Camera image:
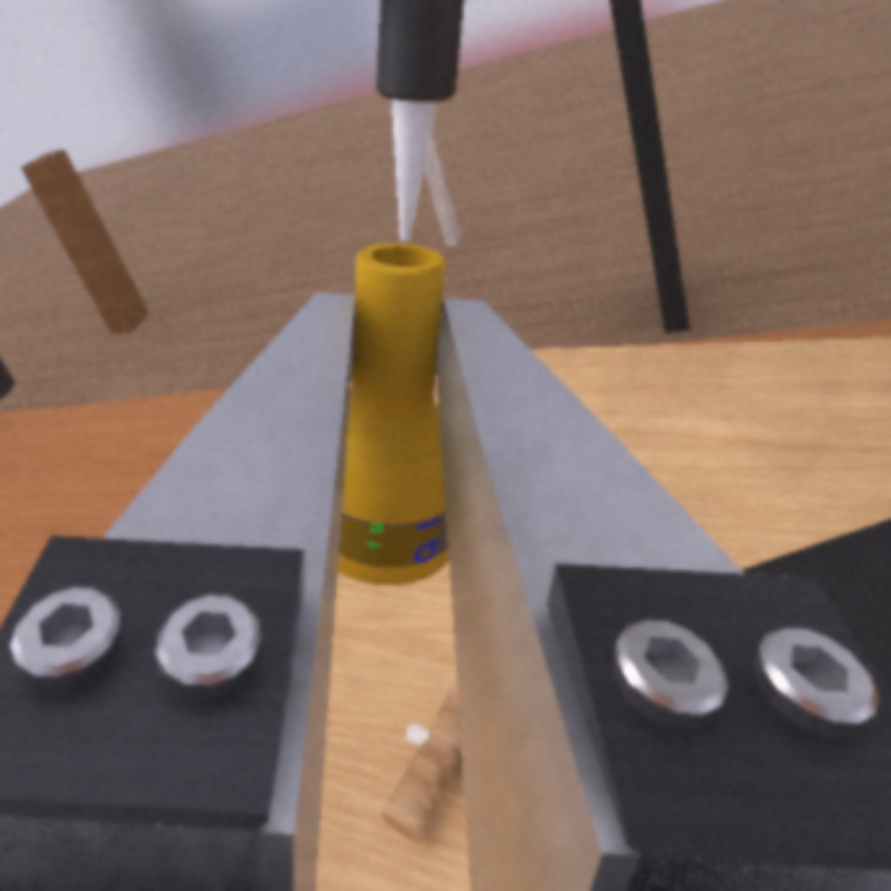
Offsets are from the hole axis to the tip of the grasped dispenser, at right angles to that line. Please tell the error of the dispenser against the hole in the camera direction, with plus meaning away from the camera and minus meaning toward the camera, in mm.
+6.4 mm

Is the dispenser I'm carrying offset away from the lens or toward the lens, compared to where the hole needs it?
It's offset away from the lens.

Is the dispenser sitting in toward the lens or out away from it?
out
